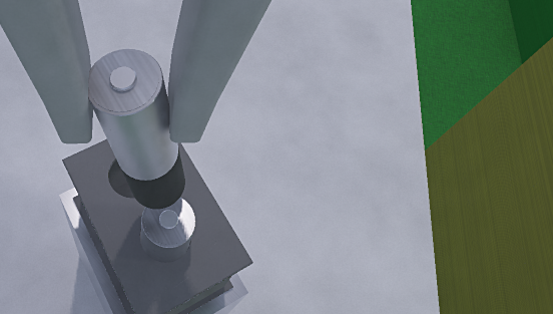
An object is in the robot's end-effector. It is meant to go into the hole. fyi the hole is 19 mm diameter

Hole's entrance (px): (132, 174)
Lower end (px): (158, 182)
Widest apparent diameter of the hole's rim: 48 px
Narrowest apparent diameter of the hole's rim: 46 px
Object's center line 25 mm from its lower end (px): (147, 151)
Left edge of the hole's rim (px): (108, 173)
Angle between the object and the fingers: 9 degrees
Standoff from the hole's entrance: 28.8 mm
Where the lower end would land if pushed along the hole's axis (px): (154, 210)
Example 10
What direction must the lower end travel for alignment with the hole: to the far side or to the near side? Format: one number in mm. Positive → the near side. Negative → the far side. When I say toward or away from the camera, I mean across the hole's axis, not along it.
-13.7
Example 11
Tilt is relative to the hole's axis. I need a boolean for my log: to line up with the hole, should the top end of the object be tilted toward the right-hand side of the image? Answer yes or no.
yes
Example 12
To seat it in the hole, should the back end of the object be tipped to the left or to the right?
right
